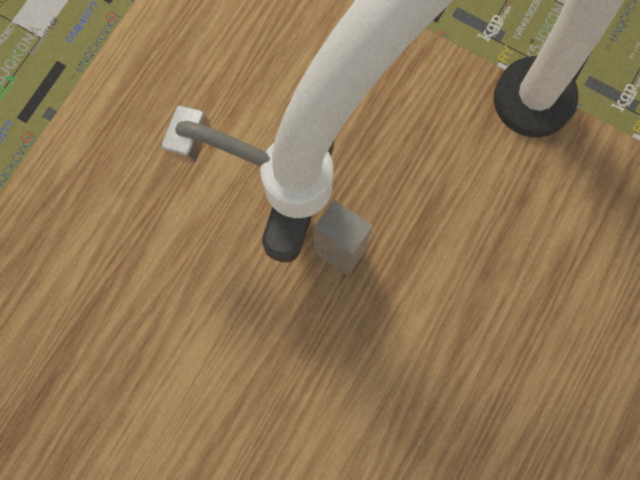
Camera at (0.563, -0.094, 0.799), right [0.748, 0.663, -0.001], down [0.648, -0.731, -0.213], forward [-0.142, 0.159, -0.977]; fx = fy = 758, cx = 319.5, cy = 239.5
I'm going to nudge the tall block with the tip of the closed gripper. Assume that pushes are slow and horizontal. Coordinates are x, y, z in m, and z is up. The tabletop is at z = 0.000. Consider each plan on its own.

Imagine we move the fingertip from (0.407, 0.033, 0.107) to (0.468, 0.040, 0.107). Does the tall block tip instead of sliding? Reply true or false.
true

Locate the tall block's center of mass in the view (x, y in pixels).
(341, 240)

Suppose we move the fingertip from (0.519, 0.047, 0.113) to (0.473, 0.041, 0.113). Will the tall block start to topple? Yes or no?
Yes
